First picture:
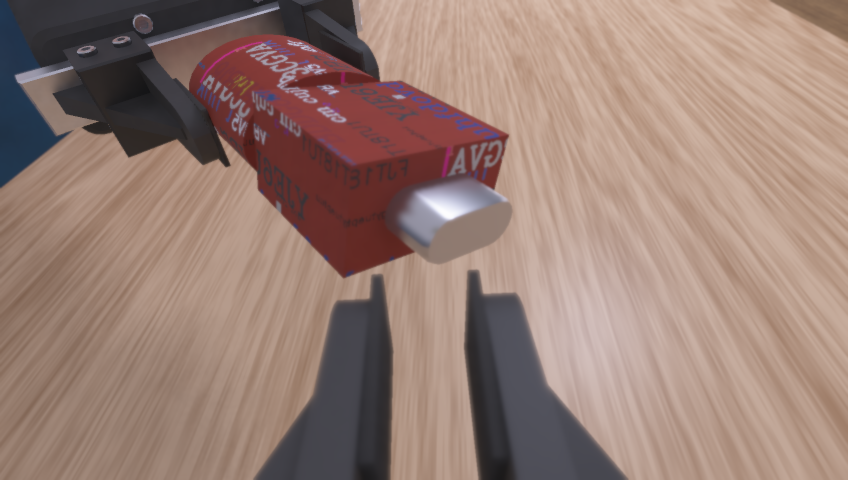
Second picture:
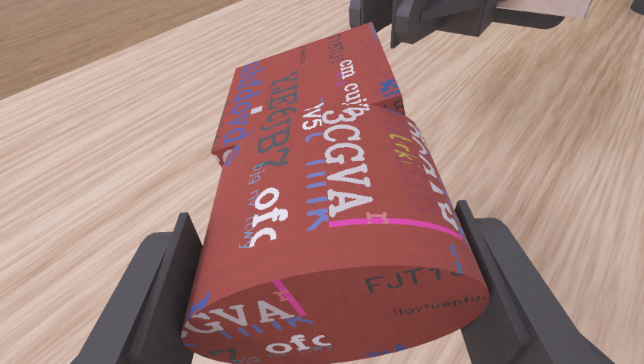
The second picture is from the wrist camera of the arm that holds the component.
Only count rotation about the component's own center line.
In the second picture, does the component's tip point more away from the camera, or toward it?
away

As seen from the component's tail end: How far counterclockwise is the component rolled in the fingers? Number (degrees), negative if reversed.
16.1

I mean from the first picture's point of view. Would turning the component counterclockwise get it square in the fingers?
yes
